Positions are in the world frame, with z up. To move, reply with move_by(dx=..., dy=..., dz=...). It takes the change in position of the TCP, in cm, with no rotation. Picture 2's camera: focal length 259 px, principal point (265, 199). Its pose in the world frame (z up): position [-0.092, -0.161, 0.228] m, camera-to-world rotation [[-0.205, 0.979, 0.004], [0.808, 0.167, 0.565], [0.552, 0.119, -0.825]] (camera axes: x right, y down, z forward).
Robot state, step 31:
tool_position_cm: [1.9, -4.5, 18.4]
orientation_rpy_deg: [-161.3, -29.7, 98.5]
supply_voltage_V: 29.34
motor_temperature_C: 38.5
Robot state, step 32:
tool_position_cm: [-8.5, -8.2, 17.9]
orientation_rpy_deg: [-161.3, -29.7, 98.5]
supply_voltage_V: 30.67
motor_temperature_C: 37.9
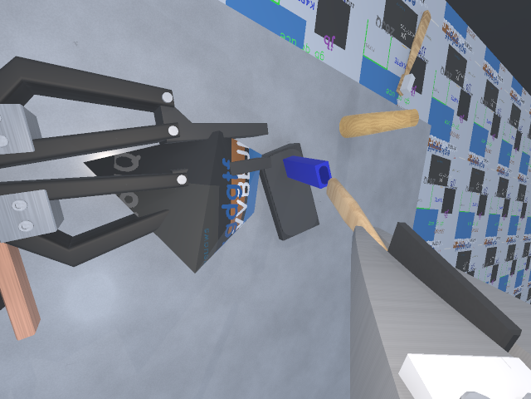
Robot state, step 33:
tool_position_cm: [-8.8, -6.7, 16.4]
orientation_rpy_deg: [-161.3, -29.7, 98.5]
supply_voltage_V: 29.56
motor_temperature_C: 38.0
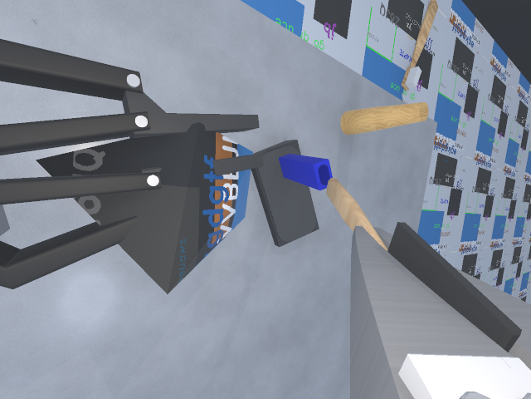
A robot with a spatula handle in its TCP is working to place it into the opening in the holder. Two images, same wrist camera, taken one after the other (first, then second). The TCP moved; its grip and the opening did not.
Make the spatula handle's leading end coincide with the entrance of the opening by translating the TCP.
move_by(dx=-0.5, dy=-0.2, dz=-0.5)
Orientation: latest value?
[-161.3, -29.7, 98.5]
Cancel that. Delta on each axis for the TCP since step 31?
[-10.7, -2.2, -2.0]
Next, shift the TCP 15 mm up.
move_by(dx=0.0, dy=0.0, dz=1.5)
